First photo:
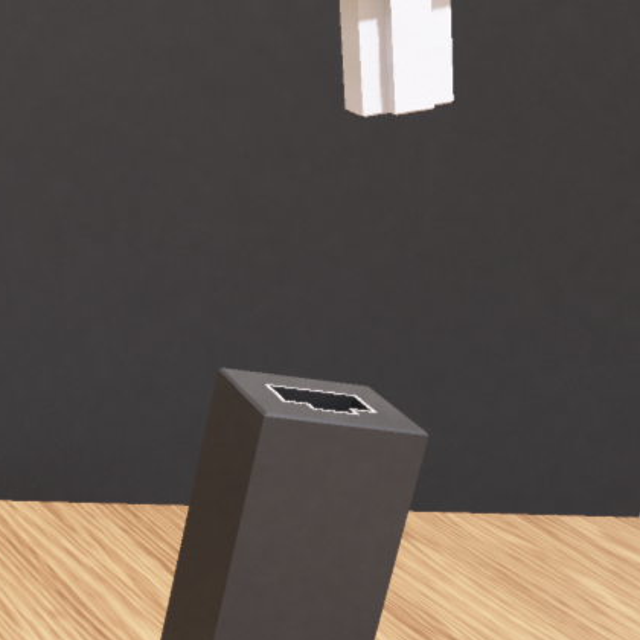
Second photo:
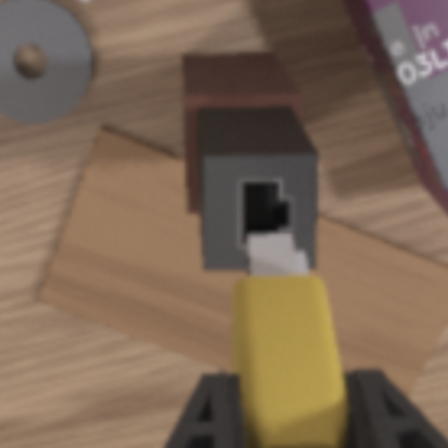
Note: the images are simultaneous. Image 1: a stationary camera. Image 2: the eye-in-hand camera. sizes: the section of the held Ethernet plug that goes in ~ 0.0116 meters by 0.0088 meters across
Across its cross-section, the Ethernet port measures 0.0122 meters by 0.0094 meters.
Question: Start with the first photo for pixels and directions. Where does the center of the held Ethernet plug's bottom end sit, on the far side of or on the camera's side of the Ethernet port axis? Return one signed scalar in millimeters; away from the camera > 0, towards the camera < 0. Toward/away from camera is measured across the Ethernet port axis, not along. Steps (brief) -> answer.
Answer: The first photo: tip at [398, 106], Ethernet port at [320, 398]
The second photo: tip at [268, 265], Ethernet port at [260, 214]
Let g be the gap along the axis, d the offset away from the first photo's camera, and s the offset to the right in the first photo
s ≈ 1.1 mm
In the first photo it looks 37.6 mm out along the axis: 0.97 g + 0.22 d = 37.6
In the second photo it looks -0.9 mm across the axis (right is positive): -0.79 d + 0.61 s = -0.9
Solving: g = 38.3 mm, d = 2.0 mm
Answer: 2.0
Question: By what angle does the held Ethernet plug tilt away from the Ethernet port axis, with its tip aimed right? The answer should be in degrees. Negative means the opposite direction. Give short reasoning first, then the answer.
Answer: Tip at [398, 106]
10 mm back along its center line: [395, 24]
If it were straight, that would be at [418, 24]
The difference has a component of 22.5 px left
At about 8.22 px/mm, that's 22.5 / 8.22 = 2.7 mm
Its rear end leans asin(2.7 / 10) = 16° that way, so its tip points right
Answer: 16
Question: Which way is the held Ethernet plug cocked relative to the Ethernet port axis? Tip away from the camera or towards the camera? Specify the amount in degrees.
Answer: away, 7°
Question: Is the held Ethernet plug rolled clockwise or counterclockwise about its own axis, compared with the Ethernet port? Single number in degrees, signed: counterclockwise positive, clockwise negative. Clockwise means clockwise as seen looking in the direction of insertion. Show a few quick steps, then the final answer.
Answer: Across its tip, its midline runs from [354, 113] to [442, 99]
Matched to the Ethernet port, that would run from [354, 113] to [442, 99]
So it's rolled about 0°
Answer: 0
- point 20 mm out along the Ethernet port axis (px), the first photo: [355, 249]
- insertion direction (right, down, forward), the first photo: [-0.17, 0.92, 0.34]
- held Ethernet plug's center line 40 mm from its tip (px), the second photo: [292, 441]
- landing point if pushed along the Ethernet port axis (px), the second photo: [252, 205]
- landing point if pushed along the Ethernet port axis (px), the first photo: [329, 397]
